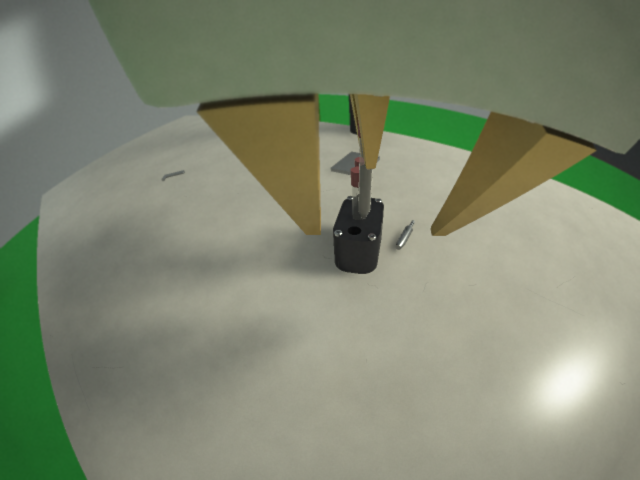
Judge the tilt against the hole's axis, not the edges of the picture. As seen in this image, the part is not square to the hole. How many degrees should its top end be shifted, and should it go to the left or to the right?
2 degrees, to the left

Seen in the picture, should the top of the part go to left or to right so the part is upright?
left

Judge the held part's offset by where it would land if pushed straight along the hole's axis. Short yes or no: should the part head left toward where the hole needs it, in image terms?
Yes

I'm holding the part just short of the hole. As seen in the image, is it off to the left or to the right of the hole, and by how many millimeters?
To the right, 7 mm
